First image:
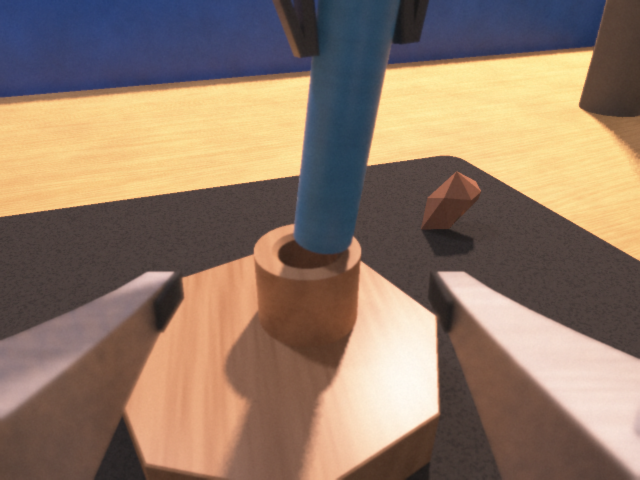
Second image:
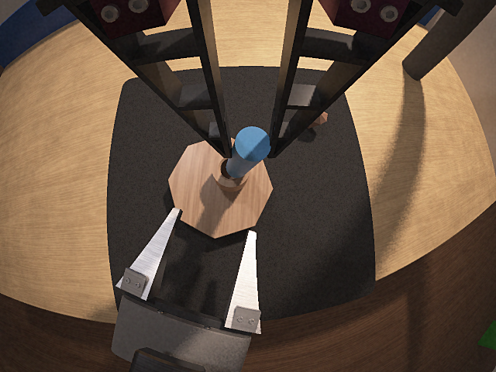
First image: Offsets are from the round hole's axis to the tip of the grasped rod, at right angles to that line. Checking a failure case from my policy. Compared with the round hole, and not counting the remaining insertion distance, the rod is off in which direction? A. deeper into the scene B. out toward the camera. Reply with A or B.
A

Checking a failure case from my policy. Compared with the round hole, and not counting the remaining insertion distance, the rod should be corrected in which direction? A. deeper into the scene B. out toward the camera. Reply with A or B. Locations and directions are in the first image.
B

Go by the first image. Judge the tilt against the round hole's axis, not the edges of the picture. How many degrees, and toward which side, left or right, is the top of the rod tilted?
7 degrees, right

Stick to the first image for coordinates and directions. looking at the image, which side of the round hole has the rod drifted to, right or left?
right

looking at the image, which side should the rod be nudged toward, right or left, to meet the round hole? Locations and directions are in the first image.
left

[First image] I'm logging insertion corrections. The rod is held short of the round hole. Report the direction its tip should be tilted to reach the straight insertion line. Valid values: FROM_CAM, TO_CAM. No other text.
TO_CAM
